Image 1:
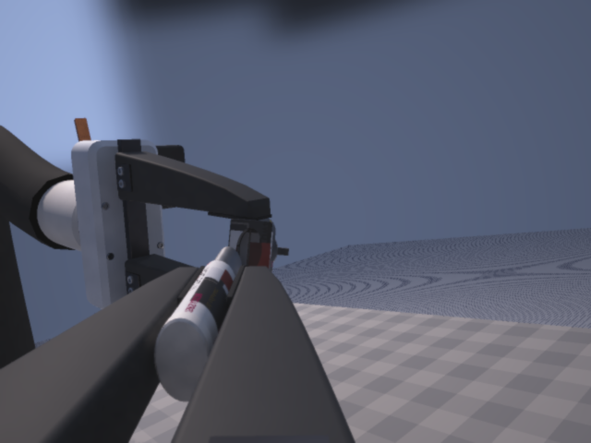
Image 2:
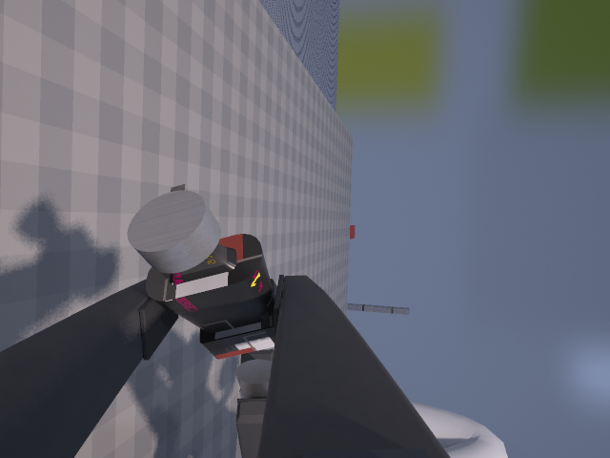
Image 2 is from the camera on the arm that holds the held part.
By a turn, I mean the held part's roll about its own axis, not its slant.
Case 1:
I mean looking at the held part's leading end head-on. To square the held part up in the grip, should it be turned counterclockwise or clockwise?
counterclockwise
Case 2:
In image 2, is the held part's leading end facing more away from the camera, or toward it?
away
